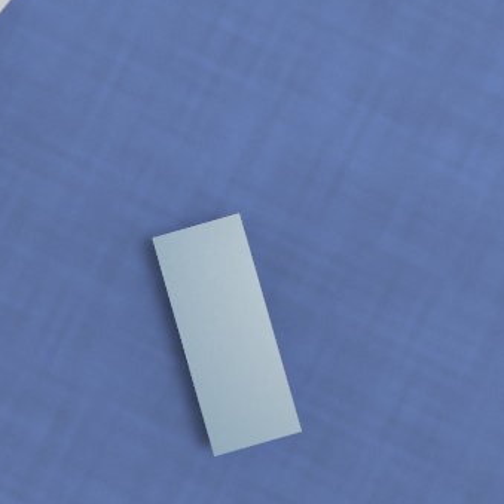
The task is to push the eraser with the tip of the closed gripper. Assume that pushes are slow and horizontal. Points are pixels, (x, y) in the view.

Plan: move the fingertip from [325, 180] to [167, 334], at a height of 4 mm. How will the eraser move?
It slides, and turns counterclockwise by about 65° (seen from above).
